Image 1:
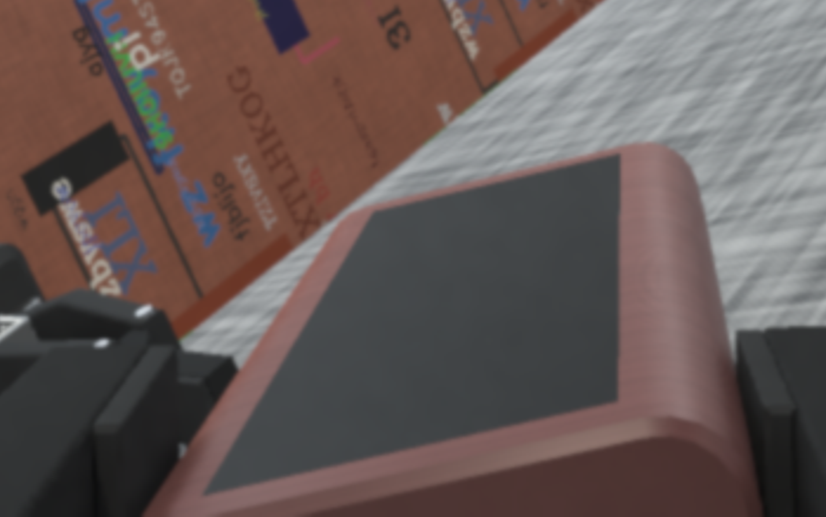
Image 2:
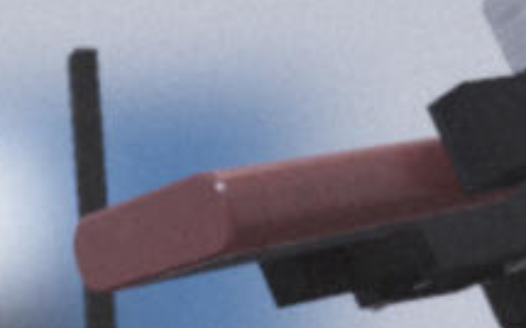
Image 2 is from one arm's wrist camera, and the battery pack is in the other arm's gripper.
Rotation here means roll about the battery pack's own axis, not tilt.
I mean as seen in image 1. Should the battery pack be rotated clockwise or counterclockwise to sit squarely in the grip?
Clockwise
